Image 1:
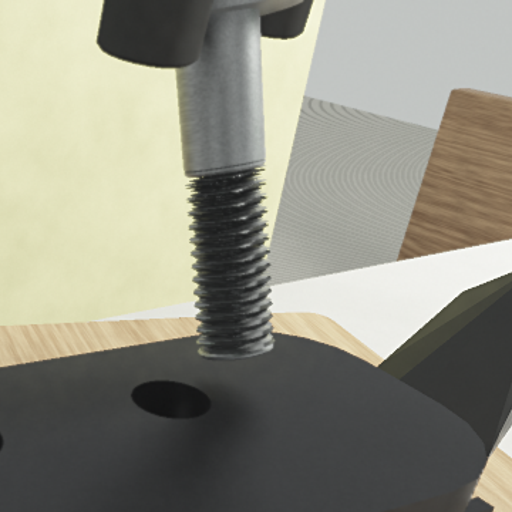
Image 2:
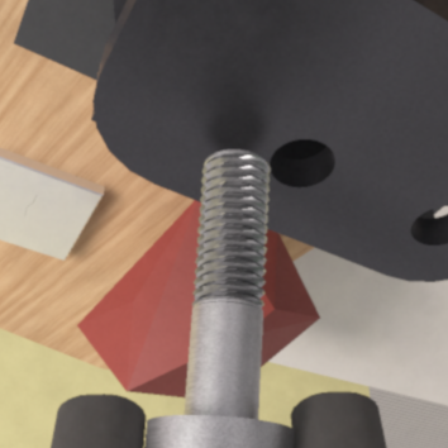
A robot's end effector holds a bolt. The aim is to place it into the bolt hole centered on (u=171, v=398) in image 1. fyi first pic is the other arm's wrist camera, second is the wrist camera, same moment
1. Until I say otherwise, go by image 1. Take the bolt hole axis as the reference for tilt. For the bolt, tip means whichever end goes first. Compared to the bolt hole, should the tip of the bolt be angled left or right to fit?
Left.

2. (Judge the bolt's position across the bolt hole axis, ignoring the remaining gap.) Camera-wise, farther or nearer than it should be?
Farther

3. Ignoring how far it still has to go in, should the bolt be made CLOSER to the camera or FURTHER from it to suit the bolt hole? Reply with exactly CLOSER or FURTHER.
CLOSER

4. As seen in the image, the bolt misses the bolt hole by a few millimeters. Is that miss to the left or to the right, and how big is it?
To the right, 8.3 mm

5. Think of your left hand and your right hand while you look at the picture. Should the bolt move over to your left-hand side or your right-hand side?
It should move over to the left-hand side.

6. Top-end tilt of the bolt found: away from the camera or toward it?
The top end is tilted 9° away from the camera.

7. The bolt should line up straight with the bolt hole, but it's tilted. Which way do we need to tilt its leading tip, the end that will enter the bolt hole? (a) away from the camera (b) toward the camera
a

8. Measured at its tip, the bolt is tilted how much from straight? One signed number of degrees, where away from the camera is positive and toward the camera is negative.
-9°
